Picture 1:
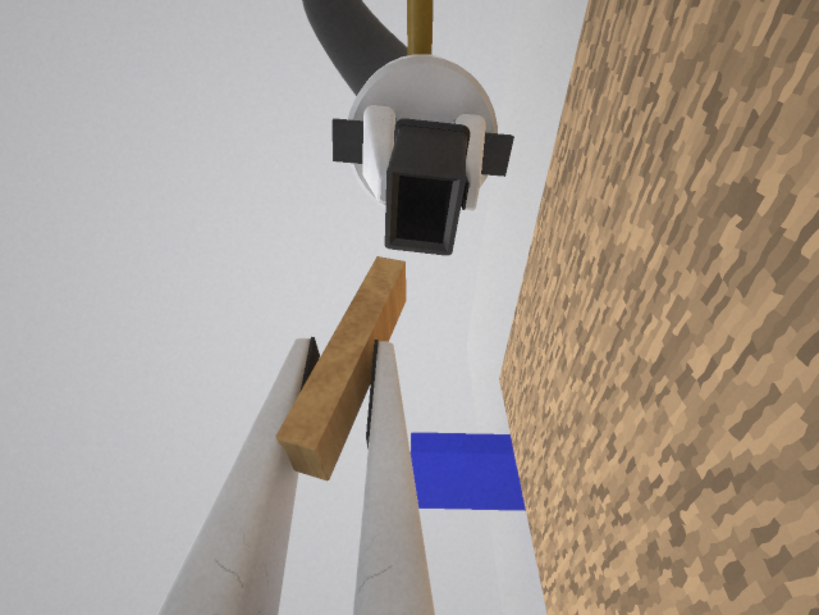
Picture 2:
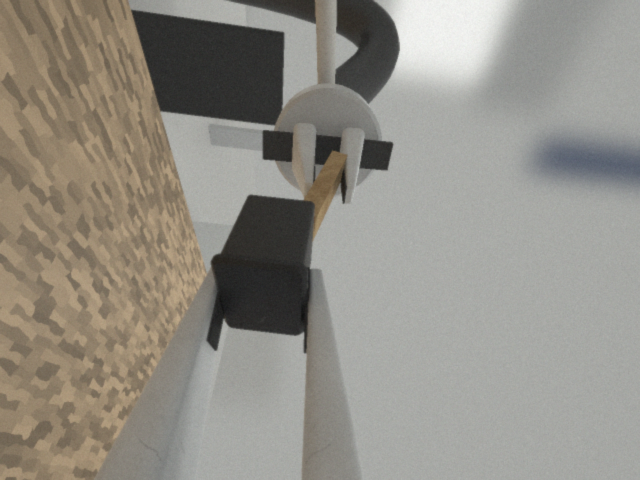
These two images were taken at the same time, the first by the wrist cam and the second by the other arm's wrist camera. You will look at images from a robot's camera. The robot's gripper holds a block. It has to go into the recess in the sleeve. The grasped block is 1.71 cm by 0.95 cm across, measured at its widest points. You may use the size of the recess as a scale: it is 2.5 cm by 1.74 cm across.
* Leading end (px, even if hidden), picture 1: [392, 278]
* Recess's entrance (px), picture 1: [422, 214]
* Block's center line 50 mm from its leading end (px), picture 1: [329, 407]
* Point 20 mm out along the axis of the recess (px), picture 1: [417, 251]
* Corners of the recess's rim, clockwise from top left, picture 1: [398, 178], [452, 184], [442, 247], [395, 241]
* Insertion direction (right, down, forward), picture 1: [0.10, -0.72, 0.68]
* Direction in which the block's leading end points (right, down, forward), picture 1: [0.29, -0.69, 0.67]
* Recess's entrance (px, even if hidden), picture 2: [281, 231]
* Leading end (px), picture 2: [304, 227]
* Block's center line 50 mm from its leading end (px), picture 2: [331, 176]
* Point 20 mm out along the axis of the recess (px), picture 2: [289, 202]
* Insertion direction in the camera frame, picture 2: [-0.09, 0.67, -0.74]
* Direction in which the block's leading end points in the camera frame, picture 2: [-0.28, 0.63, -0.72]
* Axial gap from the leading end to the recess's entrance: 19 mm
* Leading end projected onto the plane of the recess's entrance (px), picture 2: [298, 256]
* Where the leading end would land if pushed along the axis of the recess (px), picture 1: [399, 242]
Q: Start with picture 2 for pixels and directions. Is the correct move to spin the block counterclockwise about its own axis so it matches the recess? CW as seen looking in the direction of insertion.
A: No
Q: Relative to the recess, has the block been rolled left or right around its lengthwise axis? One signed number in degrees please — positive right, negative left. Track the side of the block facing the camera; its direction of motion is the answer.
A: 5
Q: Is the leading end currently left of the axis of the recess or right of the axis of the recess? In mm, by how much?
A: Right, 9 mm
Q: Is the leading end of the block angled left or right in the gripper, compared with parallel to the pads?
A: Left
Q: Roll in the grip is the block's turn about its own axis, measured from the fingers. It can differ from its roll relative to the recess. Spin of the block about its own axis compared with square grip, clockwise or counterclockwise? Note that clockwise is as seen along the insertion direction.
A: Counterclockwise
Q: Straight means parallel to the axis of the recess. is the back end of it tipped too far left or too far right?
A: right
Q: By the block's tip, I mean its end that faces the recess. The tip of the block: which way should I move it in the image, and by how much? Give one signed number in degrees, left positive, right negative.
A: -11°
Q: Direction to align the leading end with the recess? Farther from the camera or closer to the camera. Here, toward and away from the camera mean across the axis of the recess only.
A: Closer
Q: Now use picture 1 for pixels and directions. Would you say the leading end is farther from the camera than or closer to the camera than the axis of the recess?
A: Farther
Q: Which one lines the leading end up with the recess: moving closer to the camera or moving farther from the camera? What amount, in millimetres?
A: Closer, 13 mm
